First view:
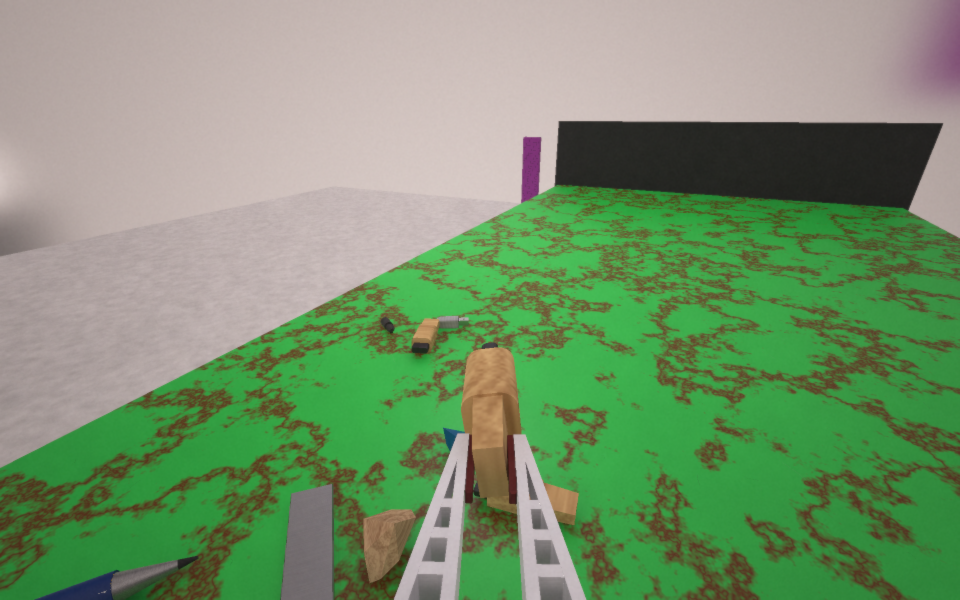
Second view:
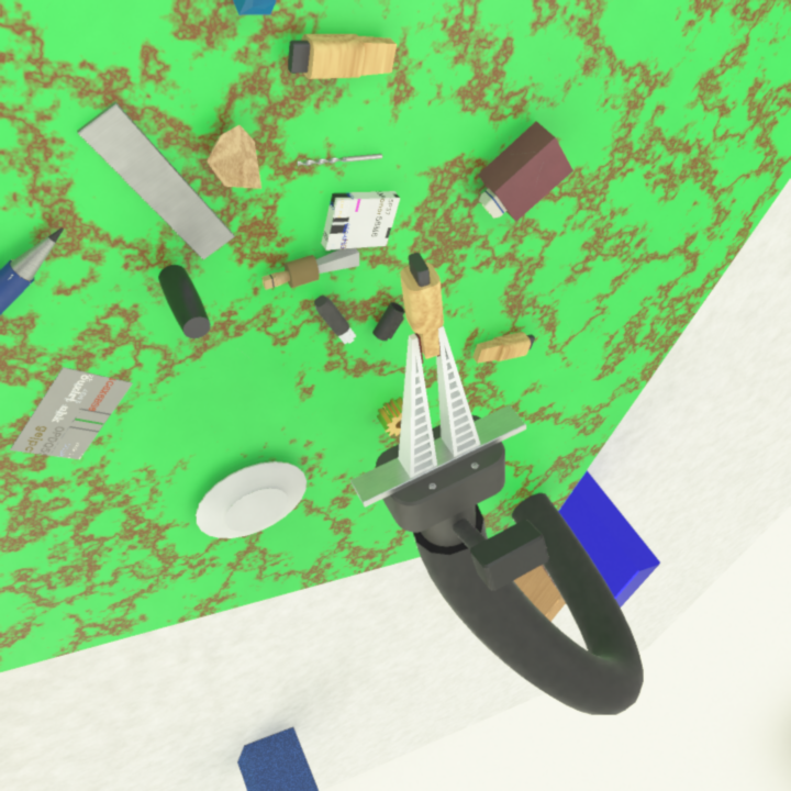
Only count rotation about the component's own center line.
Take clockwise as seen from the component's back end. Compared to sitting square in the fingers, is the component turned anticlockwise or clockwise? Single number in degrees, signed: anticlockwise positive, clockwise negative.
8
